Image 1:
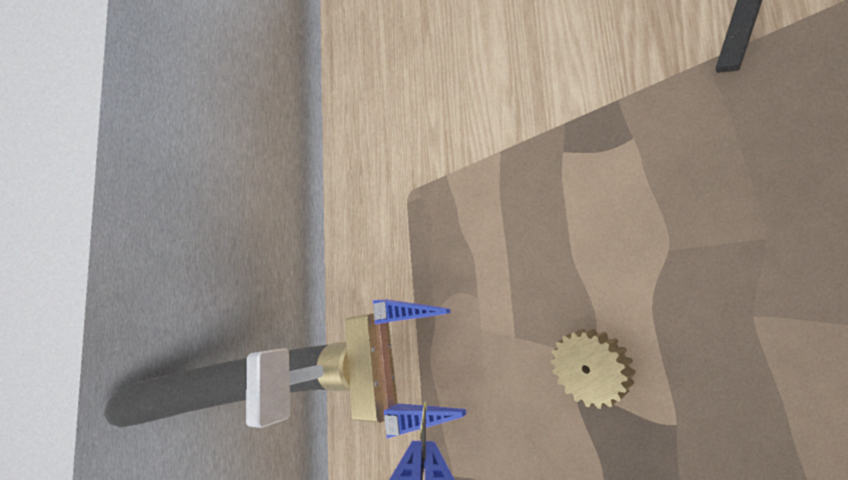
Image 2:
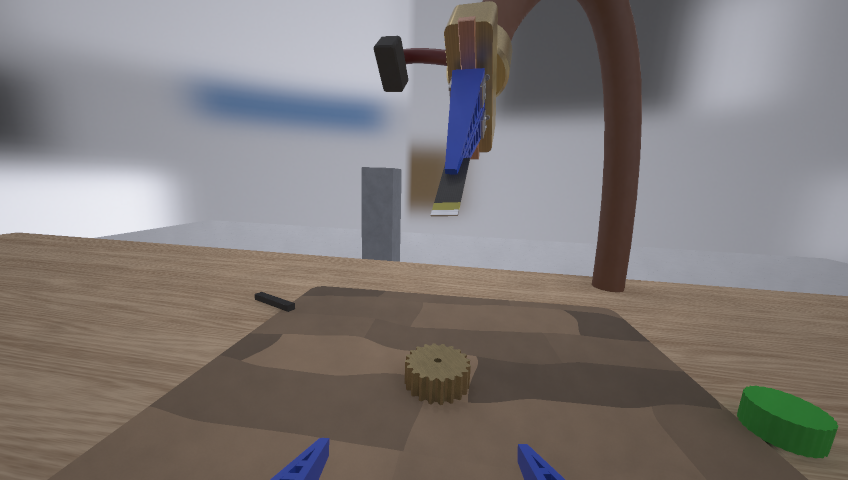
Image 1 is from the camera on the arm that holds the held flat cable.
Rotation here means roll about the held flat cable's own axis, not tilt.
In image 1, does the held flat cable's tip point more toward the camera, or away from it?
away

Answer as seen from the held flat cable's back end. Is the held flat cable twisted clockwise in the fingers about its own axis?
yes

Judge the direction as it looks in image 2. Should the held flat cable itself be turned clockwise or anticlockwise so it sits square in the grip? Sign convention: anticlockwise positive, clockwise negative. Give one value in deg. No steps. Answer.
-7.1
